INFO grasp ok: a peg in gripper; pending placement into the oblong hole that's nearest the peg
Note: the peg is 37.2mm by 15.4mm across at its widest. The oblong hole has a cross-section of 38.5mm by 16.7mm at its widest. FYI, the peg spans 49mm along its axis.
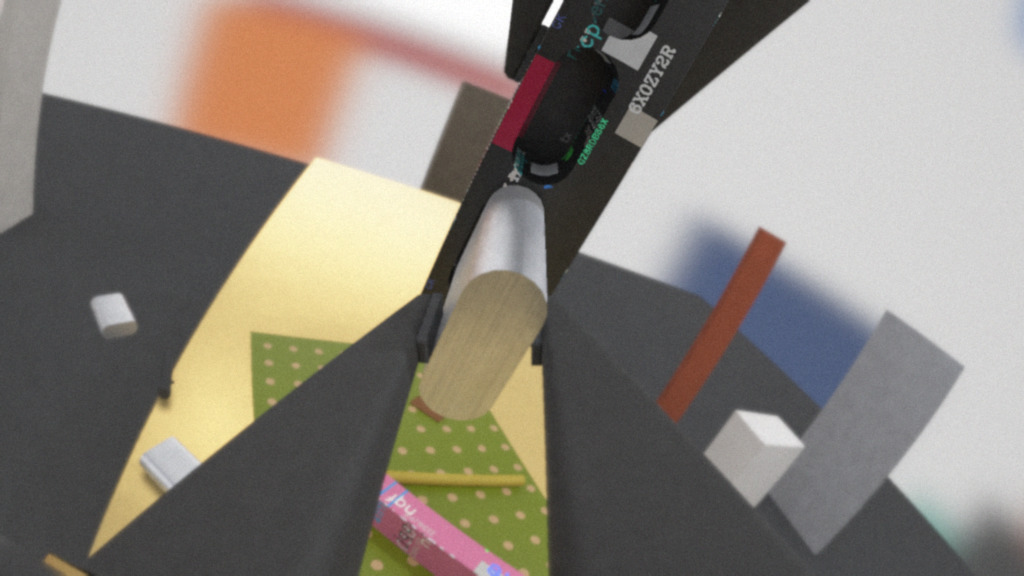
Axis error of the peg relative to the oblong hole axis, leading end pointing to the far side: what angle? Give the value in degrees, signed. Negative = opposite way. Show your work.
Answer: If it were straight, the peg would be seen about 26° from end-on
It's seen about 24° from end-on
Its tail end leans 26 - 24 = 2° to the near side, so its leading end points to the far side
Answer: 2

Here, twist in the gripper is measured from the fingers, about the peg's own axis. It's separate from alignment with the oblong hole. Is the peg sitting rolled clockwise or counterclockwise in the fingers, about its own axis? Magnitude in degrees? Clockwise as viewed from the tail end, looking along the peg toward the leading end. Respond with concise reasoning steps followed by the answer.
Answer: Across its leading end, its midline runs from (471,235) to (523,258)
Square in the fingers, that would run from (469,246) to (525,247)
So it's rolled about 25° clockwise
Answer: clockwise, 25 degrees

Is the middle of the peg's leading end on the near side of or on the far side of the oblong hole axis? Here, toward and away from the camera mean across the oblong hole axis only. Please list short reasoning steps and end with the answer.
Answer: Leading end at (497,246), oblong hole at (491,253)
Gap along the axis ≈ 2.0 mm
Pushed straight in, it lands at (498,243)
Its miss has a component of 11.2 px to the near side
Scale that way ≈ 3.2 px/mm
Offset = 11.2 / 3.2 = 3.5 mm
Answer: near side

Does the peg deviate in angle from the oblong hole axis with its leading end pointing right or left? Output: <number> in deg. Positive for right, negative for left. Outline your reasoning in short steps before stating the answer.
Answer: Leading end at (497,246)
30 mm back along its center line: (487,302)
If it were straight, that would be at (485,306)
The difference has a component of 1.0 px right
At about 4.57 px/mm, that's 1.0 / 4.57 = 0.2 mm
Its tail end leans asin(0.2 / 30) = 0° that way
Answer: 0

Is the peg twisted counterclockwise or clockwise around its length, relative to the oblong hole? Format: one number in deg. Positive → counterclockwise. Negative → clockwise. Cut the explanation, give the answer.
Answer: 1

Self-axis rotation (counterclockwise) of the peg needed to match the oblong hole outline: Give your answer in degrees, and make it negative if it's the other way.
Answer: -1

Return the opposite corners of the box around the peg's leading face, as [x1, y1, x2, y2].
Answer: [455, 185, 543, 301]

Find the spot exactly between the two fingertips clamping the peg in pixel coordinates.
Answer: (486,303)

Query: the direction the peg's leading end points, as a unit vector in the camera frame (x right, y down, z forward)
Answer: [0.05, -0.48, 0.87]
